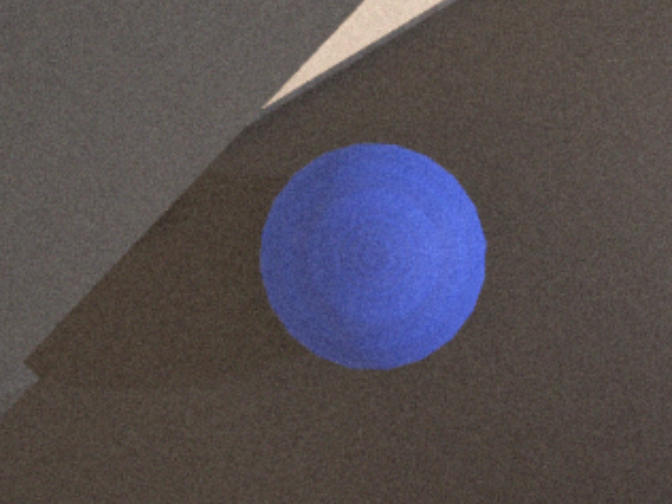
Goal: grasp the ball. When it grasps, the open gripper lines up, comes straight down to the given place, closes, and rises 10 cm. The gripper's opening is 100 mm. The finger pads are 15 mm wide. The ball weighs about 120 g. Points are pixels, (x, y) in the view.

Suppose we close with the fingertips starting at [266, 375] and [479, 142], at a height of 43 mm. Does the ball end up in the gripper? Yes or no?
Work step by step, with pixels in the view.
Way in: clear.
The fingers overlap it by 30 mm from their tips.
Width at the pads: 70 mm
Once gripped, the pads press on it about 10° from head-on.
Weight: about 120 g
Center of mass: [373, 254], 1 mm horizontally from the middle of where it's gripped
The pads can hold that.
Answer: Yes
